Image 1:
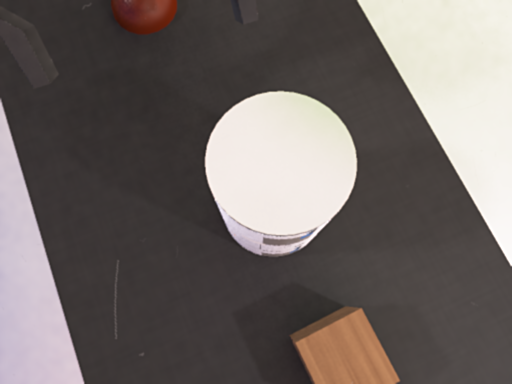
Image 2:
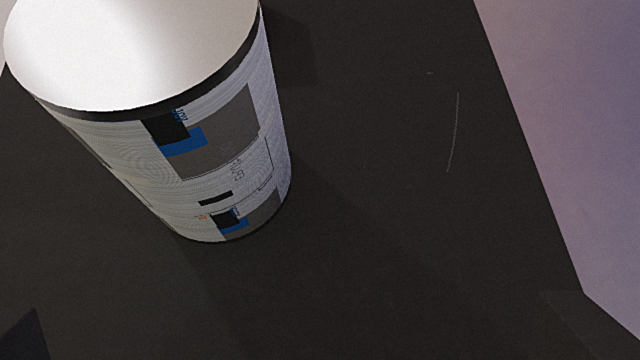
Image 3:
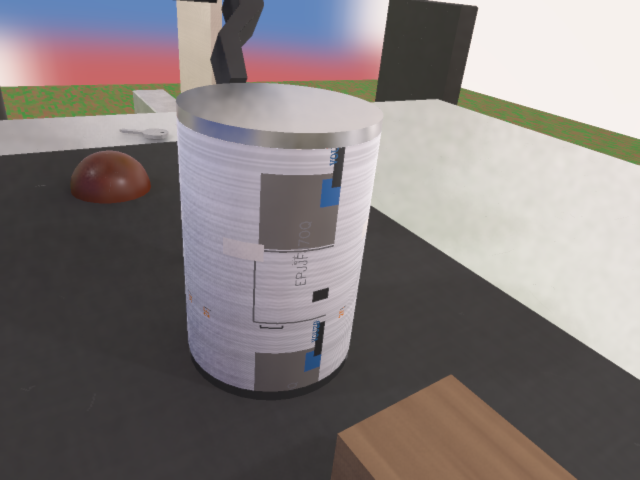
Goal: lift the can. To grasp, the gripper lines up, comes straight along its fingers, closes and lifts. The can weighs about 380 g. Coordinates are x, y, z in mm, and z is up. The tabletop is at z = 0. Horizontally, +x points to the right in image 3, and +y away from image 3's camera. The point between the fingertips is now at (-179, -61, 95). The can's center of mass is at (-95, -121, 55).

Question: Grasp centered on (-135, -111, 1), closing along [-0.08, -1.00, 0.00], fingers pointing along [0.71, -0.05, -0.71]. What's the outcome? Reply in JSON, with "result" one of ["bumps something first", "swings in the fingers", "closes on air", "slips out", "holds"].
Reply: {"result": "bumps something first"}
